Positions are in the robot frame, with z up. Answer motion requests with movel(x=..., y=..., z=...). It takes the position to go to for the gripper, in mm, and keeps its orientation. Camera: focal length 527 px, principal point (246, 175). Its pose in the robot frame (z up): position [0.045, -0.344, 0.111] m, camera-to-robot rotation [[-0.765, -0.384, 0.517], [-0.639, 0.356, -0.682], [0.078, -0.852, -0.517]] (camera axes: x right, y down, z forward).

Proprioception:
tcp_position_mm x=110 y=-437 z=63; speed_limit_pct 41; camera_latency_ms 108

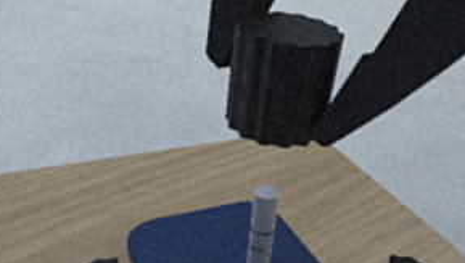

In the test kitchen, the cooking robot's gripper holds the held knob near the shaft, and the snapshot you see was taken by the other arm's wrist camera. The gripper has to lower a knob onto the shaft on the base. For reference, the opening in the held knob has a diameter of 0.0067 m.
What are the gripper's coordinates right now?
x=110 y=-437 z=63
